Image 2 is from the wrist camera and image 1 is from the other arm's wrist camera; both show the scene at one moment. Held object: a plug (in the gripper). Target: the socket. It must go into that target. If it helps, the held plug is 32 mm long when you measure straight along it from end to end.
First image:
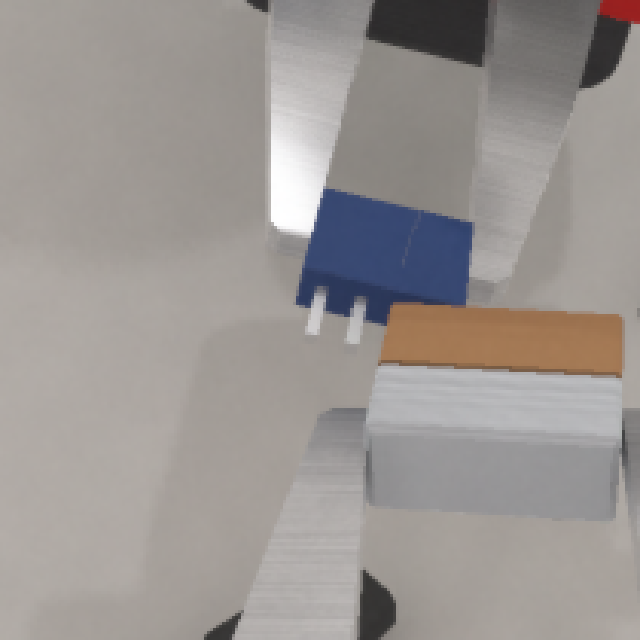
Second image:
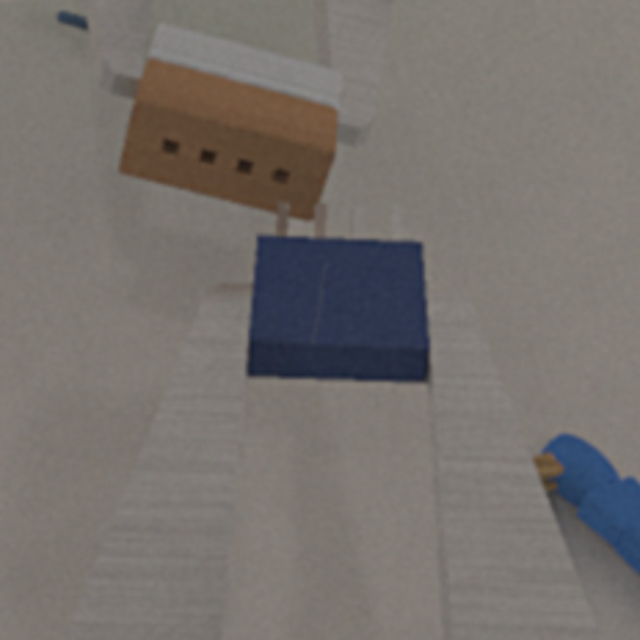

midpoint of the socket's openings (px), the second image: [226, 163]
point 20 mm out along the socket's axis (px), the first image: [516, 259]
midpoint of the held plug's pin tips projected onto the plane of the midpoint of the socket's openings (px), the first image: [370, 355]
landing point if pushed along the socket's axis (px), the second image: [339, 206]
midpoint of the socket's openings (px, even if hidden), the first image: [505, 348]

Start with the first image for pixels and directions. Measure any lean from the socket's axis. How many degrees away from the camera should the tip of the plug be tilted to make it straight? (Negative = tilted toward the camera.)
2°

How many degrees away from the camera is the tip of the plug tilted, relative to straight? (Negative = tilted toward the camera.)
-2°
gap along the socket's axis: 0.4 mm

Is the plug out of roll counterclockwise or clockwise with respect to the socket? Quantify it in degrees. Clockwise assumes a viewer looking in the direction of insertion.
14 degrees counterclockwise
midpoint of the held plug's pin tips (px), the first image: [371, 353]
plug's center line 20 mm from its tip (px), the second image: [338, 299]

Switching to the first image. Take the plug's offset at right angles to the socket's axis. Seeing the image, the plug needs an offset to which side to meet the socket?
The right

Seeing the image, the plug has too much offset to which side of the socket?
The left
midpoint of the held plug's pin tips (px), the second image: [339, 208]

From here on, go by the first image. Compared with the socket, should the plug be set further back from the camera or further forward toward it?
Further forward

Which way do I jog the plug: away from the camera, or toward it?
toward
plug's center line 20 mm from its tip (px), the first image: [386, 268]
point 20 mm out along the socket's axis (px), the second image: [210, 246]
